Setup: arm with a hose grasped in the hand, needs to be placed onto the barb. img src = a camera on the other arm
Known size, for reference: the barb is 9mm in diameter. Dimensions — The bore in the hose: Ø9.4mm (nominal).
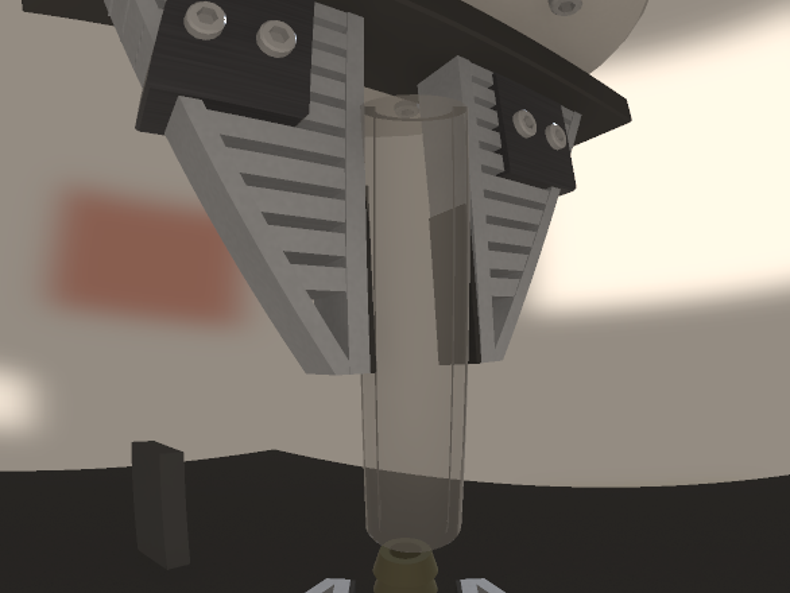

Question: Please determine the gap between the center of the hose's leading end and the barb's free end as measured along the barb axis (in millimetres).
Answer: 3.6 mm
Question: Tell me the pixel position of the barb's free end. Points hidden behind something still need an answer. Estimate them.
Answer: (405, 550)
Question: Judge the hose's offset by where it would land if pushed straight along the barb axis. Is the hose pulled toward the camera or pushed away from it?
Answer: pushed
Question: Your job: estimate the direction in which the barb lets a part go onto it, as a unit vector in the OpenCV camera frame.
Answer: [0.00, 1.00, -0.08]
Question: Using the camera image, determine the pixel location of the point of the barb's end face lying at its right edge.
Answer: (431, 550)
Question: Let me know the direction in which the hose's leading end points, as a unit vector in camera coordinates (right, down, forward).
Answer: [0.00, 1.00, 0.03]
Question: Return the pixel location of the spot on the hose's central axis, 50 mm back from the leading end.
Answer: (413, 141)
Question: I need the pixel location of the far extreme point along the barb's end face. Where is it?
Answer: (405, 537)
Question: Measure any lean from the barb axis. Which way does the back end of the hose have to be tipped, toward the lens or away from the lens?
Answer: Away from the lens
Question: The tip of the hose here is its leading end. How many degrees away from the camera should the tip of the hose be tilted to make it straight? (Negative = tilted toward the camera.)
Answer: -6°
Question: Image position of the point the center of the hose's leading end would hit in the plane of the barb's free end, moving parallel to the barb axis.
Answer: (413, 546)
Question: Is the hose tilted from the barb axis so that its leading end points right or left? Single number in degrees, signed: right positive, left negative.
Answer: 0
